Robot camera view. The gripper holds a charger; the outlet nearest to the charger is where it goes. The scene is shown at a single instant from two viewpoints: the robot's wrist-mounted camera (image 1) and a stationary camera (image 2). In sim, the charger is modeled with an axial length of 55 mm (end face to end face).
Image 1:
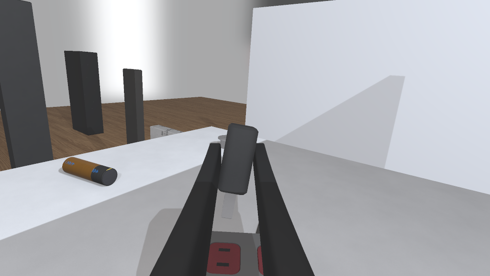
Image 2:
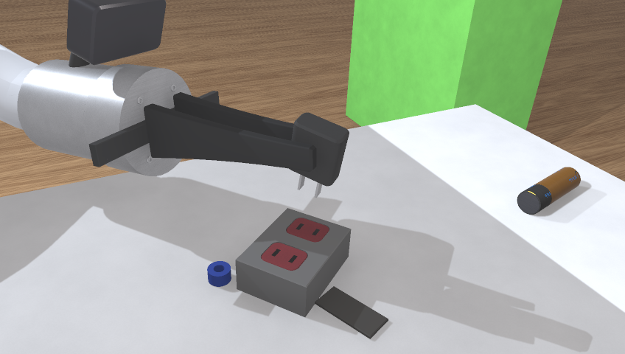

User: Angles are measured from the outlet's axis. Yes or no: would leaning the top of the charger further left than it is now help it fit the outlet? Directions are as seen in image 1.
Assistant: yes
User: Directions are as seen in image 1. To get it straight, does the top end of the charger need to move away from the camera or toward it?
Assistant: Toward
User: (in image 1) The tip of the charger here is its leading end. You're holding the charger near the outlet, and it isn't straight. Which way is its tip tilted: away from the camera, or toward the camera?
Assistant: toward
